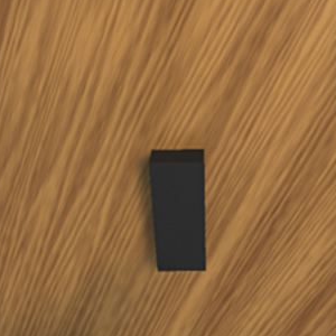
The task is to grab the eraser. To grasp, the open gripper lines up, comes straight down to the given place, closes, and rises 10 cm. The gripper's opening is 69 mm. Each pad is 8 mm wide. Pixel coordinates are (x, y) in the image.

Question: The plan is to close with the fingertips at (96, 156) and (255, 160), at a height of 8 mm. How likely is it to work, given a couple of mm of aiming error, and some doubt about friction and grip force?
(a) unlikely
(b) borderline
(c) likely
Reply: c
